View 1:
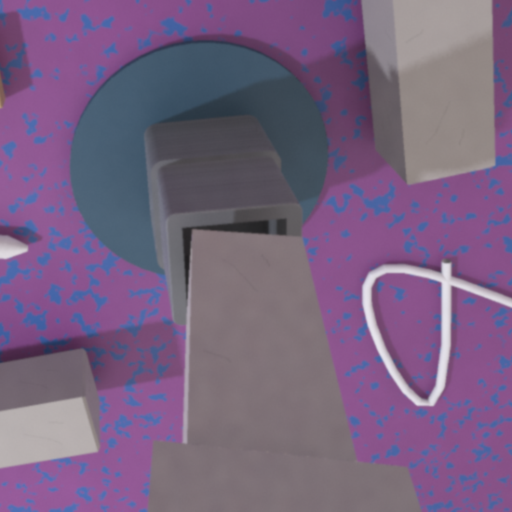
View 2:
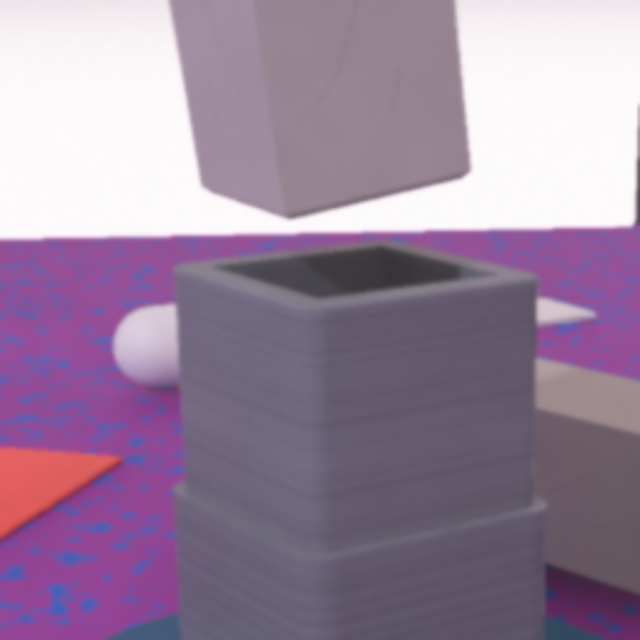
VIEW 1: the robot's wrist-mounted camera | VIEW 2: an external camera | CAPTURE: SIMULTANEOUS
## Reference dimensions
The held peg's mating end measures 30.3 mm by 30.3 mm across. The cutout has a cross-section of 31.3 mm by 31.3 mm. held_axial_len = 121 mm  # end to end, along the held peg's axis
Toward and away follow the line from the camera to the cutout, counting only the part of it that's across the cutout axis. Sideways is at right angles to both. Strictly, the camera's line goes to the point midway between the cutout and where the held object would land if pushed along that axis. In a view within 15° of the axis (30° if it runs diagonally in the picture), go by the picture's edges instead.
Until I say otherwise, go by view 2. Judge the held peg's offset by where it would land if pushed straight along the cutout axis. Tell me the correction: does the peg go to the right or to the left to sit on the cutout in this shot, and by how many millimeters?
To the right, 2.6 millimeters

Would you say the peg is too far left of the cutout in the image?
Yes

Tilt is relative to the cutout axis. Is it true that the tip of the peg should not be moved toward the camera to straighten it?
No

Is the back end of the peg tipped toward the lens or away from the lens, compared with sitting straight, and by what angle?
Toward the lens, 4°

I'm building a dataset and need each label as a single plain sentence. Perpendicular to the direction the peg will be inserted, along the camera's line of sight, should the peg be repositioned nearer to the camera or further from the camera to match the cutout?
It should be repositioned nearer to the camera.

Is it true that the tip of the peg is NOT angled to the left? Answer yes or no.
yes

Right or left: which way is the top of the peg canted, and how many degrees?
Left, 7 degrees

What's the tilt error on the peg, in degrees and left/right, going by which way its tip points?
7° right
